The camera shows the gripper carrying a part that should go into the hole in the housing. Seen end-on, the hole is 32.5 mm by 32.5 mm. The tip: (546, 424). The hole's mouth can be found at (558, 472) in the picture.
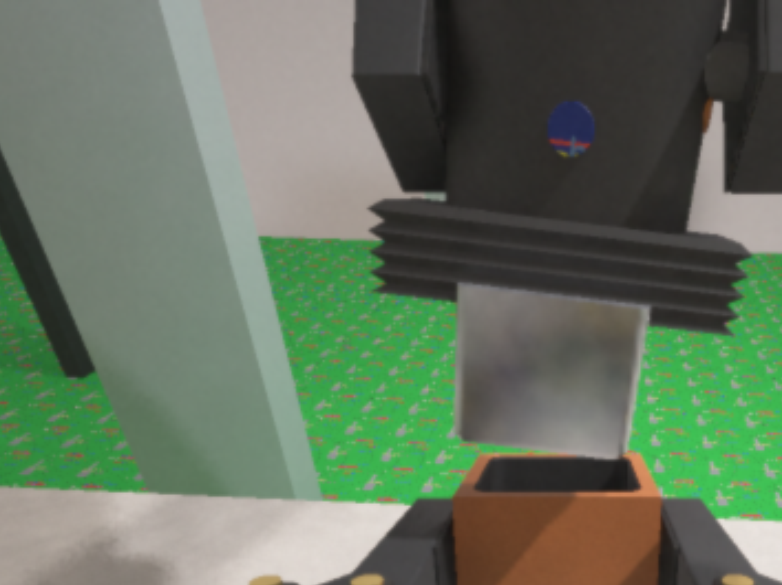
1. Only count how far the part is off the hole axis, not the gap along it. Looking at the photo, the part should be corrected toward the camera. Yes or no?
No
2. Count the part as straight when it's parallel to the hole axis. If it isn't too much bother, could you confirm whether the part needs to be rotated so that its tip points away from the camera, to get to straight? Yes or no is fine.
No
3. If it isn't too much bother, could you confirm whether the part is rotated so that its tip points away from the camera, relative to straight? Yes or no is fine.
Yes
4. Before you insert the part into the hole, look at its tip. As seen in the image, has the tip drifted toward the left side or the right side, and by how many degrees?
The left side, 6 degrees
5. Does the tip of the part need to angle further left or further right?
Further right
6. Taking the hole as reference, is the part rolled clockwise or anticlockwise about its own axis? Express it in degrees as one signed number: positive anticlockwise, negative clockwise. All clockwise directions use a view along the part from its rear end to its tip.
-2
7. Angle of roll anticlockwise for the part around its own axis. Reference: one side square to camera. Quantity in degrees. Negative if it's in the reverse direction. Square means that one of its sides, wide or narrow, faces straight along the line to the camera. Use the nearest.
-3
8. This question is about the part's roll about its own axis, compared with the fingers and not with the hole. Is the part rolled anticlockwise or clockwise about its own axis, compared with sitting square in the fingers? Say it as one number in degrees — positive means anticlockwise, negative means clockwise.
0
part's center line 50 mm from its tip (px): (576, 110)
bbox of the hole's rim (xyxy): [474, 456, 640, 491]
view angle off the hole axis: 76°
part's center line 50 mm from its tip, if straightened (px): (542, 118)
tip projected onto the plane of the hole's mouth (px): (547, 492)
